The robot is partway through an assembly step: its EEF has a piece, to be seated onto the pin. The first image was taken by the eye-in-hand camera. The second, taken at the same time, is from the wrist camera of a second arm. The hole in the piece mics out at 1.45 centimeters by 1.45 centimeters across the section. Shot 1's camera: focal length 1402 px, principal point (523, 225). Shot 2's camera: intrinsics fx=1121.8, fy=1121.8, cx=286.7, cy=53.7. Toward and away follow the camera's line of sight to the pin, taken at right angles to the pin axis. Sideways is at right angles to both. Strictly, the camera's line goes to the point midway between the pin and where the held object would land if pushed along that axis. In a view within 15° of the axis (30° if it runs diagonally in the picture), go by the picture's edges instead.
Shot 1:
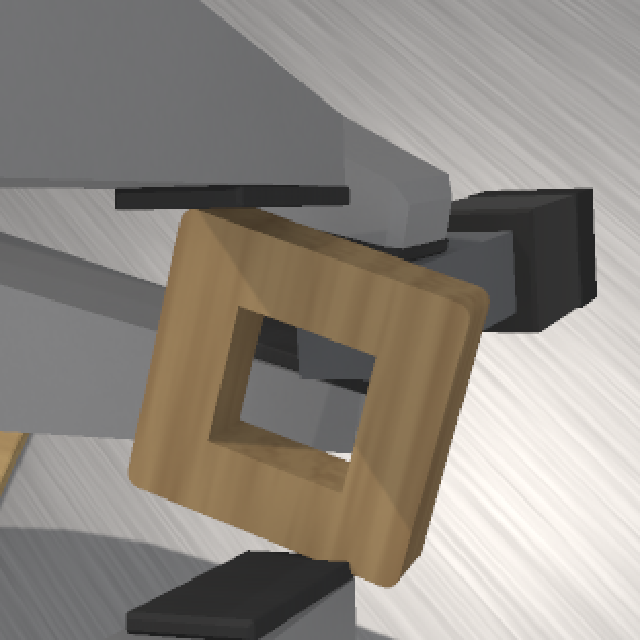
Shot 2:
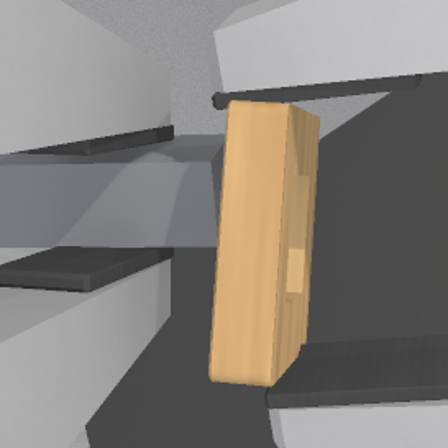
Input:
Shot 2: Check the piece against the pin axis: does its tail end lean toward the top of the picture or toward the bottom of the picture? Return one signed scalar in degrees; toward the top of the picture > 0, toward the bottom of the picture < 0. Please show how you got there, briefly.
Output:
Leading end at (242, 232)
10 mm back along its center line: (326, 238)
If it were straight, that would be at (325, 232)
The difference has a component of 6.9 px toward the bottom of the picture
At about 8.6 px/mm, that's 6.9 / 8.6 = 0.8 mm
Its tail end leans asin(0.8 / 10) = 5° that way, so its leading end points toward the top of the picture
Answer: -5
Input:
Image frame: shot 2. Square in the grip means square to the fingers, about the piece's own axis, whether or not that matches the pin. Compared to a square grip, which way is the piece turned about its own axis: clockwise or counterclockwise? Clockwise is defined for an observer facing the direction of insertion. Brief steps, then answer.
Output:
Across its leading end, its midline runs from (233, 360) to (251, 107)
Square in the fingers, that would run from (242, 346) to (243, 112)
So it's rolled about 20° clockwise
Answer: clockwise
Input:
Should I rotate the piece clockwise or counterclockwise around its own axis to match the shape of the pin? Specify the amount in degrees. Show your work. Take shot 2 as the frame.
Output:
Across its leading end, its midline runs from (233, 360) to (251, 107)
Matched to the pin, that would run from (242, 346) to (243, 112)
So it's rolled about 20° clockwise
Answer: 20 degrees counterclockwise
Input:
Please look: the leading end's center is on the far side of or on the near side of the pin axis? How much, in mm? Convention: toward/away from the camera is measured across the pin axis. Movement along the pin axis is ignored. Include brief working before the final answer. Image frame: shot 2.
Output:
Shot 2: leading end at (242, 232), pin at (224, 188)
Shot 1: leading end at (318, 379), pin at (344, 328)
Let g be the gap along the axis, d the offset away from shot 2's camera, and s the offset downward in shot 2
s ≈ 5.2 mm
In shot 2 it looks 2.1 mm out along the axis: 0.97 g + 0.23 d = 2.1
In shot 1 it looks 4.3 mm out along the axis: 0.43 g - 0.66 d + 0.61 s = 4.3
Solving: g = 2.2 mm, d = -0.3 mm
Answer: 0.3 mm to the near side
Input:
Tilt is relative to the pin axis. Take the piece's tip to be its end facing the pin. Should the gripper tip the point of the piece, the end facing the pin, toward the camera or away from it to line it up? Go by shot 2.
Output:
Away from it
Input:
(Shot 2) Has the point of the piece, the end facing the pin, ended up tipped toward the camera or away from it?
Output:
Toward the camera
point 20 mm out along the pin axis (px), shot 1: (252, 368)
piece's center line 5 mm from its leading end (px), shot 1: (297, 394)
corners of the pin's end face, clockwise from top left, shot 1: (293, 277), (390, 276), (396, 380), (300, 379)
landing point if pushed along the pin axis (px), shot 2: (224, 232)
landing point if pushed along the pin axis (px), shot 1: (328, 374)
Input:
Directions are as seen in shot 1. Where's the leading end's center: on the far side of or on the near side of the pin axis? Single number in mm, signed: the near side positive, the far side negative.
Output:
-3.8
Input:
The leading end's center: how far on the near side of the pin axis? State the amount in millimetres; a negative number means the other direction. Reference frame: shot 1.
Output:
-3.8
